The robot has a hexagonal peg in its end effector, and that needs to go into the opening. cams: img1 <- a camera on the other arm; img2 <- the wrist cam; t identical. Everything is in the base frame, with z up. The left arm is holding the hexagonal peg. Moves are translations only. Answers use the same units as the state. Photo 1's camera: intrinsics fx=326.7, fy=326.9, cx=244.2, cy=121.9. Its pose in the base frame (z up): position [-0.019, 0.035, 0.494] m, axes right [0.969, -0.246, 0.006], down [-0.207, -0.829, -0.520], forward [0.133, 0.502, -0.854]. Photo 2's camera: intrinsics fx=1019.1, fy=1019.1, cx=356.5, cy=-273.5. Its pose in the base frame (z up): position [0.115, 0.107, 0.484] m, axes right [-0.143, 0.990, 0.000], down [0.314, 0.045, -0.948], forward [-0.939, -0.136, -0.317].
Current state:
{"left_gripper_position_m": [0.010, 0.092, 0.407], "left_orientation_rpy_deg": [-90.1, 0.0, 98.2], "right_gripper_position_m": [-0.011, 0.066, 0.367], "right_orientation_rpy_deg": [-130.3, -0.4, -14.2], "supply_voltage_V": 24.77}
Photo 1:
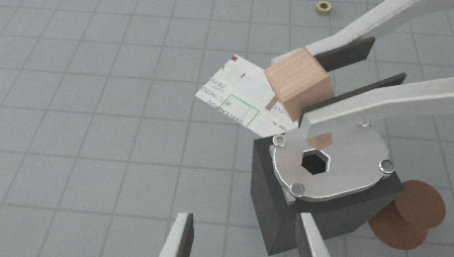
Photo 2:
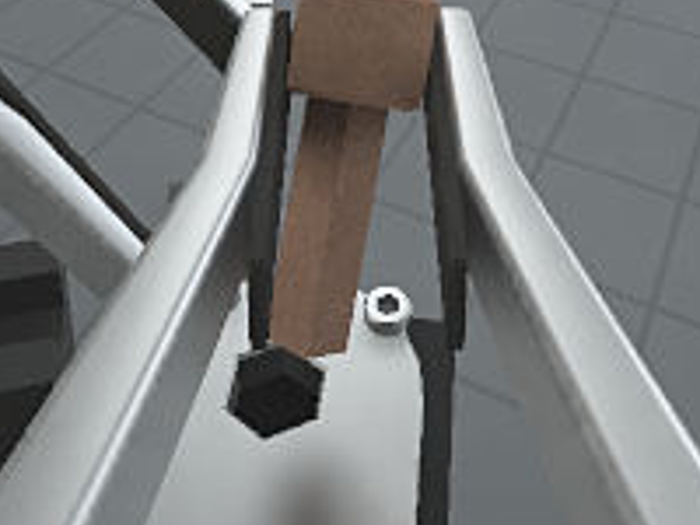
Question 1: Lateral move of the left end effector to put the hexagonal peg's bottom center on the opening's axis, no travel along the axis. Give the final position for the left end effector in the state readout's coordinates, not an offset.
[0.008, 0.088, 0.407]
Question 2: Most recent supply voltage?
24.77 V
